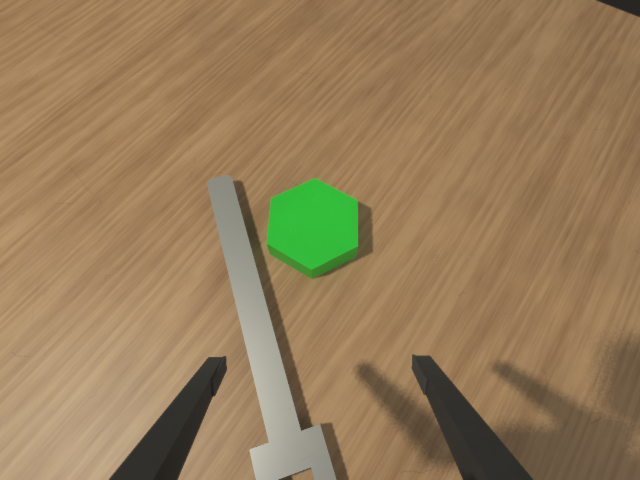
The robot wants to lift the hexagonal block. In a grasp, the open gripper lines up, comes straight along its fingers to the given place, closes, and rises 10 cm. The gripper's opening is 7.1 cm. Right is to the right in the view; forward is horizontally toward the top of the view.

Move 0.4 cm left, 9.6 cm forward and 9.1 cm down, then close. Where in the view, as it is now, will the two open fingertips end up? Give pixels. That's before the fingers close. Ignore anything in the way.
(263, 236) and (364, 236)

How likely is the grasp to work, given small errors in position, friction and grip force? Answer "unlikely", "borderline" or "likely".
likely
